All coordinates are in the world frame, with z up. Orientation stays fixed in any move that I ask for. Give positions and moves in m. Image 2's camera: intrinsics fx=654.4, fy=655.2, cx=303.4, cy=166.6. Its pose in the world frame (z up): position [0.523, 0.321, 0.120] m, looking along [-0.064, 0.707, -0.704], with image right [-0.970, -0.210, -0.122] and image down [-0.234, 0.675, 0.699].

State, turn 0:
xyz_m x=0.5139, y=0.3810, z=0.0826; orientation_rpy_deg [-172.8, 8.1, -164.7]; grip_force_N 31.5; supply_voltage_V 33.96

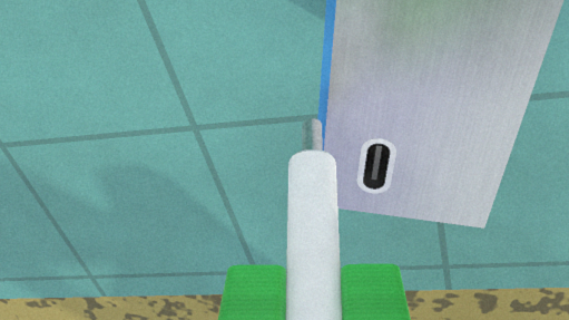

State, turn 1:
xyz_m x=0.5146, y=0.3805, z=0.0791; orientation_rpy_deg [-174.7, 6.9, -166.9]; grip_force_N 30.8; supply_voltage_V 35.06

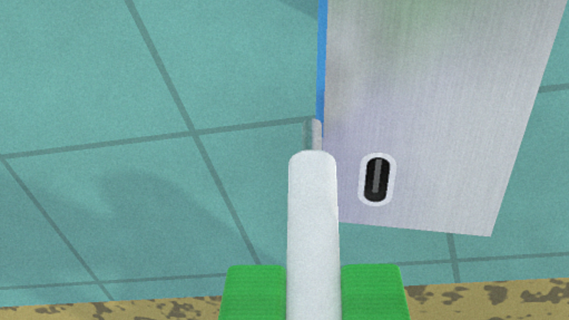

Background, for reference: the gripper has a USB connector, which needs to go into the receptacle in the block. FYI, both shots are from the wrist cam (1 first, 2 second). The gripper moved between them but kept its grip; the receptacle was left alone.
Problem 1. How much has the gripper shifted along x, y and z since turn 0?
x=0.0007, y=-0.0005, z=-0.0035

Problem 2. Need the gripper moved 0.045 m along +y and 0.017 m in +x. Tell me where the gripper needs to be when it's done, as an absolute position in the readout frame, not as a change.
x=0.5316, y=0.4255, z=0.0791

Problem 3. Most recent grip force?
30.8 N

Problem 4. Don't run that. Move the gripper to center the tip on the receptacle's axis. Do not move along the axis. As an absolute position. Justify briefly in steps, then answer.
Now at x=0.5146, y=0.3805, z=0.0791
Move by x=-0.0106, y=0.0065, z=0.0000
x: 0.5146 - 0.0106 = 0.5040
y: 0.3805 + 0.0065 = 0.3870
z: 0.0791 + 0.0000 = 0.0791
=> x=0.5040, y=0.3870, z=0.0791
